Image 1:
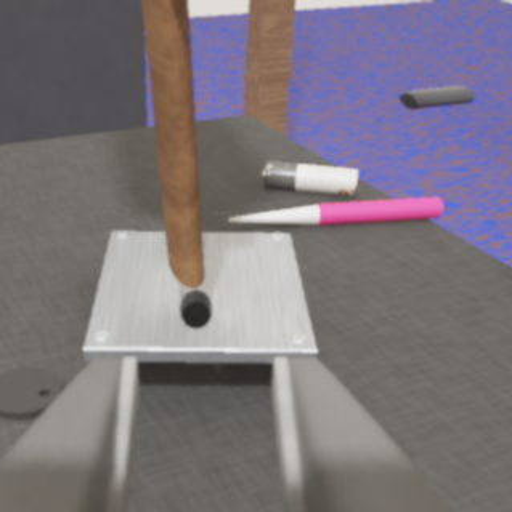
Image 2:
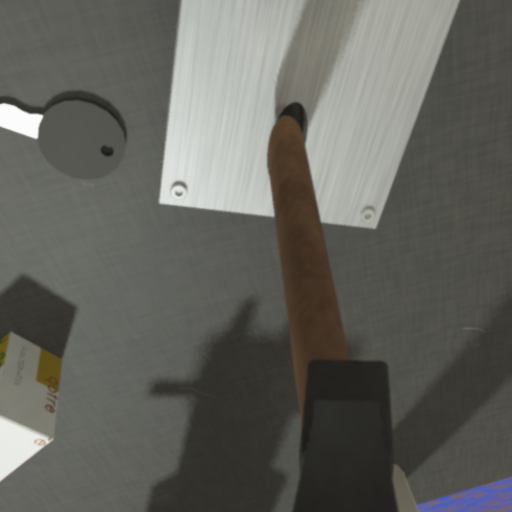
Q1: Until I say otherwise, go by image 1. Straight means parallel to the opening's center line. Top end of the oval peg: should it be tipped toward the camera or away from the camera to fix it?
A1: away
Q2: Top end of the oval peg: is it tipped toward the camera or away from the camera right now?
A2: toward
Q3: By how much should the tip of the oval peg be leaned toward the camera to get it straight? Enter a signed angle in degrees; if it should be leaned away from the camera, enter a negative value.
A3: 8°
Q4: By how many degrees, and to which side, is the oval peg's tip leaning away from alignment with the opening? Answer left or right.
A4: 4 degrees, right
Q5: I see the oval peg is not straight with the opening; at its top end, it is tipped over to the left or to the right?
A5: It is tipped to the left.
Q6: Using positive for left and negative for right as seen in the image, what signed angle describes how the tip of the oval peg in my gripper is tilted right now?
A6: -4°
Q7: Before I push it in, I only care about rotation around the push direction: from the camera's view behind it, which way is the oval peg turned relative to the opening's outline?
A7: Counterclockwise
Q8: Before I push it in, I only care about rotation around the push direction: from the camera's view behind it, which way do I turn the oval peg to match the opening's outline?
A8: Clockwise
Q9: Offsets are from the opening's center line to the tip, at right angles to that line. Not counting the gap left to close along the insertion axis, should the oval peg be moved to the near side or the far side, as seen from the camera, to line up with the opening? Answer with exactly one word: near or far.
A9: near
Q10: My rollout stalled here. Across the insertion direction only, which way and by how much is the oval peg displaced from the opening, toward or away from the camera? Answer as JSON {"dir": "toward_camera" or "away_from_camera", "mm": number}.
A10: {"dir": "away_from_camera", "mm": 2.4}
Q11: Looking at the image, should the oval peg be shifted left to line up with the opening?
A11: No
